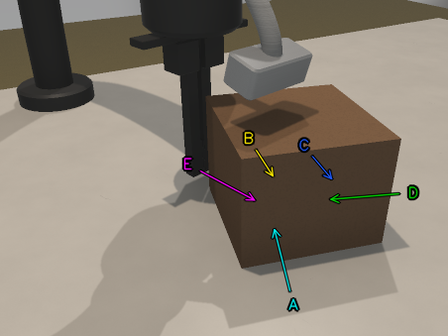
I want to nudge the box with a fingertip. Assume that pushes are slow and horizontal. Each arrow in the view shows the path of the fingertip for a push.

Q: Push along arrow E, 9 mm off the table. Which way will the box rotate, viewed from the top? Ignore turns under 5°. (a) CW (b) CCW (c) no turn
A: b
